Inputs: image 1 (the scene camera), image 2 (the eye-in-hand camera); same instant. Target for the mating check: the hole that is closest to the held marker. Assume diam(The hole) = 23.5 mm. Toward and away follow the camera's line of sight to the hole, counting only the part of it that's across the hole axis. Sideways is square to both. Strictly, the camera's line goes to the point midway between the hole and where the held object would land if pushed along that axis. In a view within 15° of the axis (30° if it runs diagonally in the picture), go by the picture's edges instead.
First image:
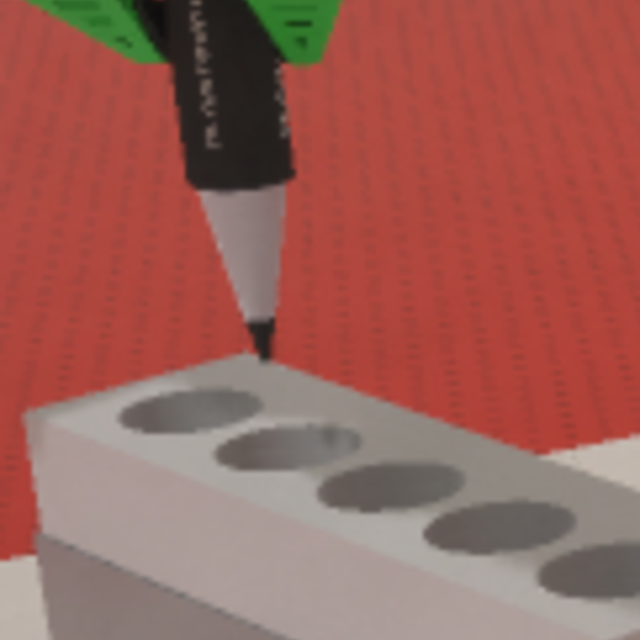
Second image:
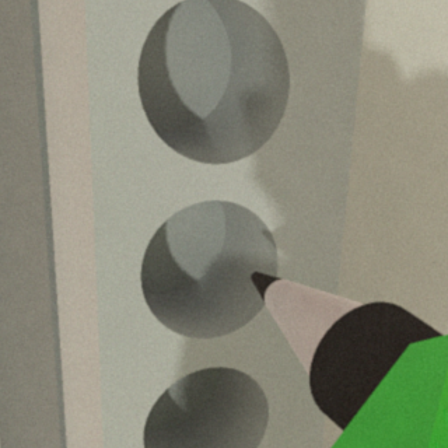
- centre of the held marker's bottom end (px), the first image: (265, 361)
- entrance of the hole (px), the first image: (288, 447)
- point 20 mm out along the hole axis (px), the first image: (273, 334)
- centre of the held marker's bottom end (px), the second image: (255, 276)
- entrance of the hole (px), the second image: (212, 272)
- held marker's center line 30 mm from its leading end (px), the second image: (361, 358)
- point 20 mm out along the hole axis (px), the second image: (268, 318)
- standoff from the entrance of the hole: 14.2 mm
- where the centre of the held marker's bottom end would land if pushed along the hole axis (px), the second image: (216, 246)
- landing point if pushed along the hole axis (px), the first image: (276, 441)
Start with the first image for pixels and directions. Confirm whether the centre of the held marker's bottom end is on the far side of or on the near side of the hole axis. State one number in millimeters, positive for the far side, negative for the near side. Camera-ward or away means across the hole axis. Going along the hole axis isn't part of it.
4.0
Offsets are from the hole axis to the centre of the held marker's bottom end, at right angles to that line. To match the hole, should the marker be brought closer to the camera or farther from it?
Closer
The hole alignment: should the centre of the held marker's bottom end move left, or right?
right
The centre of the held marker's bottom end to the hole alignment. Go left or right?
right
